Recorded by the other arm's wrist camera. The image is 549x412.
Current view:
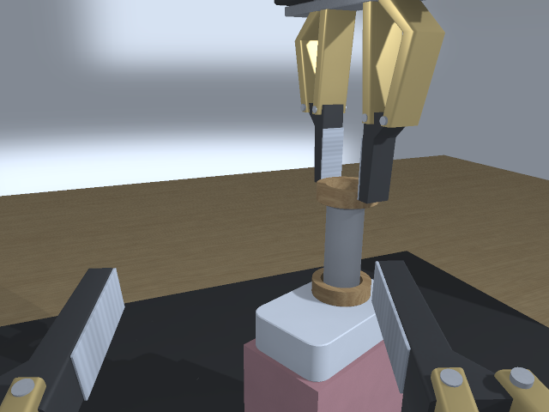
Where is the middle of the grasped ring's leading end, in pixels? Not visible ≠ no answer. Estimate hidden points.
(347,199)
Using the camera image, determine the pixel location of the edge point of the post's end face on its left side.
(326,203)
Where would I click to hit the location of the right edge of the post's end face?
(365,205)
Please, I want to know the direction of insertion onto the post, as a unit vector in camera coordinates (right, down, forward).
[0.00, 0.95, 0.30]
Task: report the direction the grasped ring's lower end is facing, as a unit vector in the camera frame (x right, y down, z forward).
[0.00, 0.95, 0.30]
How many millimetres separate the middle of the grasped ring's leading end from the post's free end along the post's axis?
3 mm
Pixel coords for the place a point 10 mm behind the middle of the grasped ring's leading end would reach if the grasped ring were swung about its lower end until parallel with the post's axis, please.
(348,184)
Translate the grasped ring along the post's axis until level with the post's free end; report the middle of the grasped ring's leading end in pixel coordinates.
(346,204)
